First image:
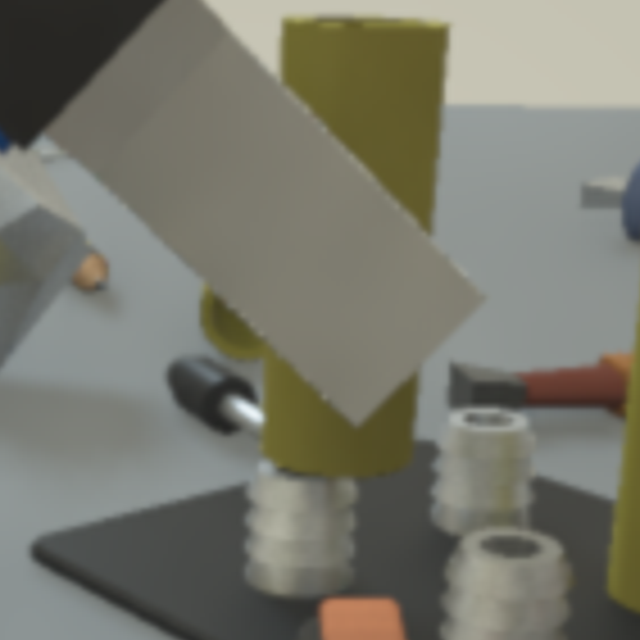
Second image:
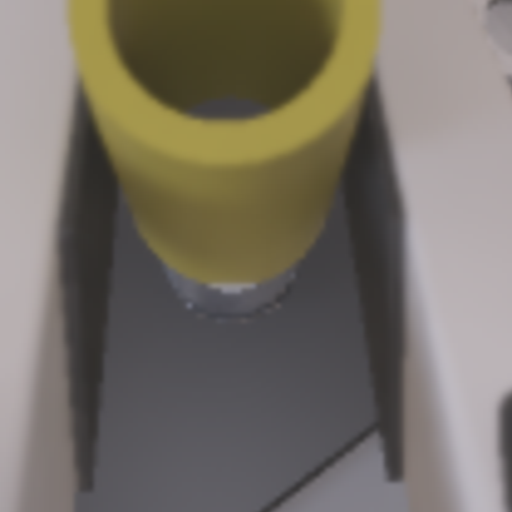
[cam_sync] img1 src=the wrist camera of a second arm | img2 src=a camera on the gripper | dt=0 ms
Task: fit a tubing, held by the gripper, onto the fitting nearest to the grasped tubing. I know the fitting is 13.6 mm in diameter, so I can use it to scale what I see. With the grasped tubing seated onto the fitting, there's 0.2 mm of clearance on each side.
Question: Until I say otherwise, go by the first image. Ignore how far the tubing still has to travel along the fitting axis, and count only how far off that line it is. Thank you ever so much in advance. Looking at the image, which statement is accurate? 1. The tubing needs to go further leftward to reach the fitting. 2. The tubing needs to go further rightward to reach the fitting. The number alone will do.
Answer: 1
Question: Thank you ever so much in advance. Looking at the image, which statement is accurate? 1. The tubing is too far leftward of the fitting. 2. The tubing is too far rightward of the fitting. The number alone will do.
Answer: 2
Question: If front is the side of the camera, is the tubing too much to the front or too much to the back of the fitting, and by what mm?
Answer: Too much to the back, 0.7 mm.
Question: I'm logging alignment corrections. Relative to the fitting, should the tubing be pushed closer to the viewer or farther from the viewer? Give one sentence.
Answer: It should be pushed closer to the viewer.
